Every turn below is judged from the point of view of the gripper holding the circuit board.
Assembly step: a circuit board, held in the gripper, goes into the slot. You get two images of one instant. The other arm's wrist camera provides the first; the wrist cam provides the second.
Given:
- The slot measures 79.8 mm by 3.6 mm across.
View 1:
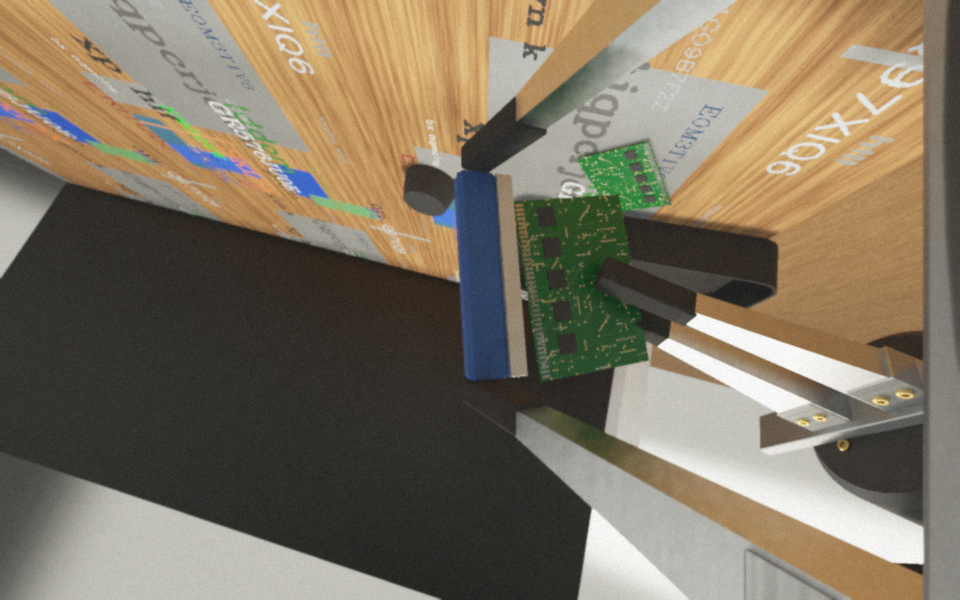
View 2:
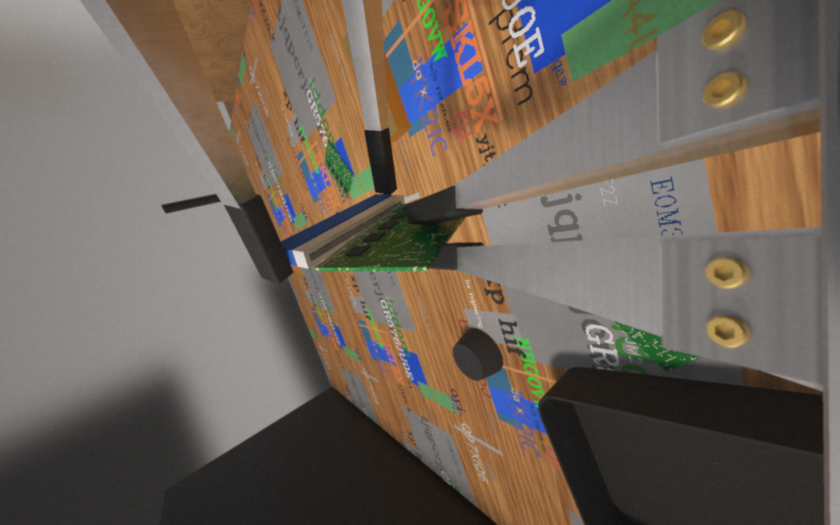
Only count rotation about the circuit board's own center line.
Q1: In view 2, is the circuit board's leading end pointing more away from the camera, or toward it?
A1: Away
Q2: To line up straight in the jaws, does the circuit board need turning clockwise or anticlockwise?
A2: Clockwise
